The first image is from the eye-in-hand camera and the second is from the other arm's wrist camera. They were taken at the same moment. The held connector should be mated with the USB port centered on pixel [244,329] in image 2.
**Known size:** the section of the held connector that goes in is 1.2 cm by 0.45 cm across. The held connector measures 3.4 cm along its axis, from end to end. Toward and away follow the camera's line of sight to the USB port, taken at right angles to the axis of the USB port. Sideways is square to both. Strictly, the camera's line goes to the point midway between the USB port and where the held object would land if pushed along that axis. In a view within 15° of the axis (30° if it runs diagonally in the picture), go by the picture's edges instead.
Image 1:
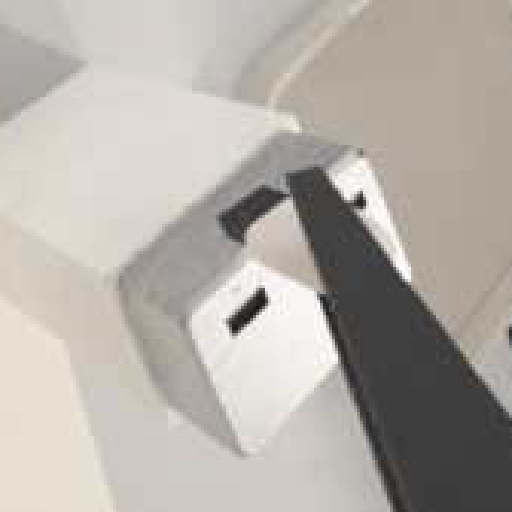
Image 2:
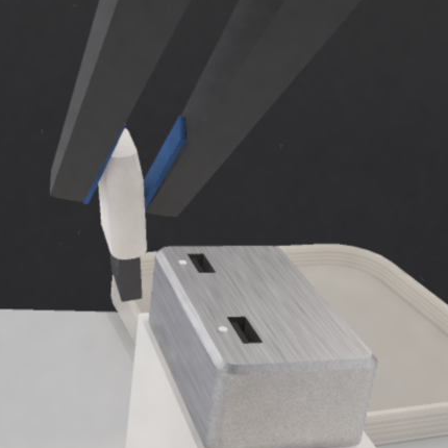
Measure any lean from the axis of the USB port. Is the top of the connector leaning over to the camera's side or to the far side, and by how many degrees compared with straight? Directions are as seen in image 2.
To the camera's side, 12 degrees.
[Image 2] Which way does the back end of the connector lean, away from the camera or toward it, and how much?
Toward the camera, 12 degrees.
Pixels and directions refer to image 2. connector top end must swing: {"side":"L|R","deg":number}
{"side":"R","deg":6}
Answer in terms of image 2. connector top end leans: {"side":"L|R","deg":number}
{"side":"L","deg":6}
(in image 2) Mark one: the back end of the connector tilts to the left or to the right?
left
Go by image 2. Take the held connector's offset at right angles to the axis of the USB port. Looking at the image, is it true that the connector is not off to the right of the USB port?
Yes
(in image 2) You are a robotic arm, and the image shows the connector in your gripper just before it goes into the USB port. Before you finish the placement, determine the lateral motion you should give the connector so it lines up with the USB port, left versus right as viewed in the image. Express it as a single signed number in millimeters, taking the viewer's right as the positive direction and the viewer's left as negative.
+27 mm
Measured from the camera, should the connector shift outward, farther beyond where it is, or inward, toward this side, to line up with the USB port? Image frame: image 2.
Outward
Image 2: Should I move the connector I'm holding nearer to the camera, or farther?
I should move it farther.
